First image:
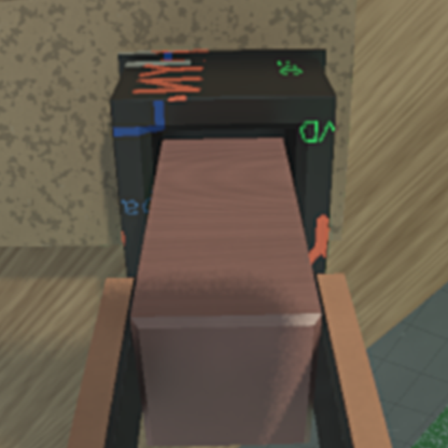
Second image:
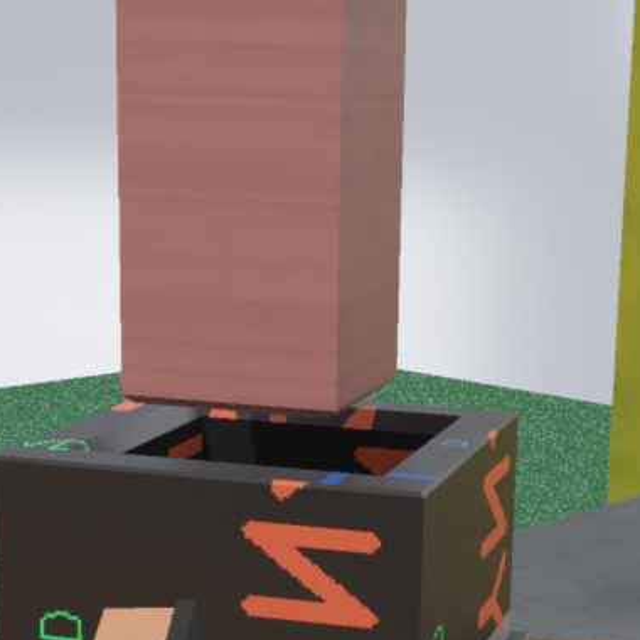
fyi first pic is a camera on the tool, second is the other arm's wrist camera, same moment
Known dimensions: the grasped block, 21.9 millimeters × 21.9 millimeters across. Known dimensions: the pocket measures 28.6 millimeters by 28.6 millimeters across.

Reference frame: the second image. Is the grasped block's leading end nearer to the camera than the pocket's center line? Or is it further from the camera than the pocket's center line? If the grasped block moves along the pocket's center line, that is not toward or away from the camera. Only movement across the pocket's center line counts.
nearer
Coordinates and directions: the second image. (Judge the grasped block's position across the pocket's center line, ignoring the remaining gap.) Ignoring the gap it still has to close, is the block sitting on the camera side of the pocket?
Yes
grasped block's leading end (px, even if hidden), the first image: (223, 190)
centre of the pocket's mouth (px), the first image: (224, 199)
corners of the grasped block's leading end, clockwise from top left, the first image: (168, 143), (276, 141), (274, 234), (174, 236)
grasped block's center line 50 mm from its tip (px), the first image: (226, 362)
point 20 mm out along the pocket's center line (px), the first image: (226, 251)
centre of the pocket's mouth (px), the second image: (277, 431)
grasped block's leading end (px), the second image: (265, 393)
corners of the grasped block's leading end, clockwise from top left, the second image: (134, 402), (210, 372), (386, 385), (329, 418)
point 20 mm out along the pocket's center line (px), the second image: (279, 241)
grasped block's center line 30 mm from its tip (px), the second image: (267, 94)
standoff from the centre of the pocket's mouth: 4.8 mm
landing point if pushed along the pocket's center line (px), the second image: (265, 439)
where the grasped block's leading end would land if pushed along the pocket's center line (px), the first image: (223, 179)
